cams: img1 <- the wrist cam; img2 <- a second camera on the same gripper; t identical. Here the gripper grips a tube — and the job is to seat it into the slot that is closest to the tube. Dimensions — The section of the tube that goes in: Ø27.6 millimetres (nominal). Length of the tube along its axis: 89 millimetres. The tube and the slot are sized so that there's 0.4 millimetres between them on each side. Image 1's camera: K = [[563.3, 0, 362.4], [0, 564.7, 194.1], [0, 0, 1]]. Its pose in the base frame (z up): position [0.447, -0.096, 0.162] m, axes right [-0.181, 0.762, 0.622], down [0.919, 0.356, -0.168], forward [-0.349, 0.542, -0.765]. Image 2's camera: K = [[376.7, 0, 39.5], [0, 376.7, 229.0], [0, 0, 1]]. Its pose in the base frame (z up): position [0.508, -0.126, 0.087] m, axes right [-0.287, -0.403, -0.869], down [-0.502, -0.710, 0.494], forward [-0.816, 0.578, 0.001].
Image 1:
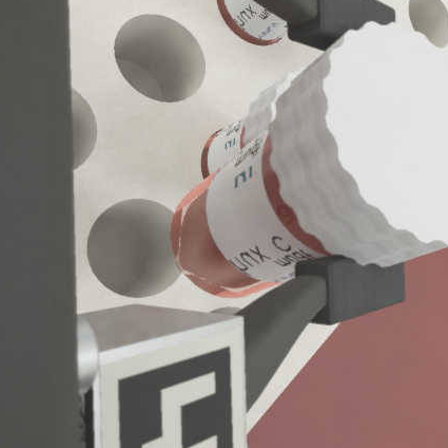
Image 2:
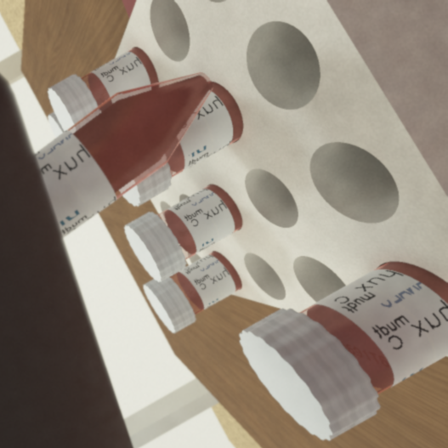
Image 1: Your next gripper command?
Swing the tube's rear end 8° down in the image, pivoting on its tip. Move the tube 6.8 mm up in the image and 4.1 mm towards the camera. Then slide it straight in.

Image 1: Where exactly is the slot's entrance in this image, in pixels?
(140, 247)

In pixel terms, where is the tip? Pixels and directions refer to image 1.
(188, 261)

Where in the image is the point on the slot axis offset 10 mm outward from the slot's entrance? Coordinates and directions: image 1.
(152, 244)

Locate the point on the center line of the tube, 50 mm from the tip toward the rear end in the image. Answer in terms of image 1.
(286, 206)

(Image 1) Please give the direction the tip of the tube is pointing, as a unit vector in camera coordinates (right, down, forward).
[-0.61, 0.30, 0.73]

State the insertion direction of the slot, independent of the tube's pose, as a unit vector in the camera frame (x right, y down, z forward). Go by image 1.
[-0.62, 0.17, 0.76]

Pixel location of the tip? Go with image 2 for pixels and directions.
(205, 81)

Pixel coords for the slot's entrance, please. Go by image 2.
(279, 67)

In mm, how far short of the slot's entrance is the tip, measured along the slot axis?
21.8 mm

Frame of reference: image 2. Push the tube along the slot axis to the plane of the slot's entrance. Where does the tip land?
(265, 47)

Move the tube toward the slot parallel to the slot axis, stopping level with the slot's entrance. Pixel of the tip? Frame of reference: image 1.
(159, 267)
